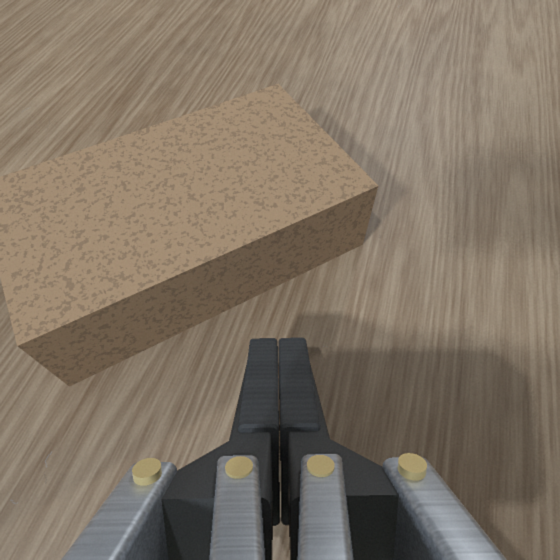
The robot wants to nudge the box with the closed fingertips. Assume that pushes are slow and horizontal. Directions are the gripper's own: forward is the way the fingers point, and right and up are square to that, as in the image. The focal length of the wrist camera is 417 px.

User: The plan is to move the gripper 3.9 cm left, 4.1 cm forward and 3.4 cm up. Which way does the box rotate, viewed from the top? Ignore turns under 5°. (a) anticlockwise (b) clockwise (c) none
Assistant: b

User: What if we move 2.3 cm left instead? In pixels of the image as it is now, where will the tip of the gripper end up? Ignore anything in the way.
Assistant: [201, 378]

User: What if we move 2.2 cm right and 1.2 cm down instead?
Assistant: [351, 410]
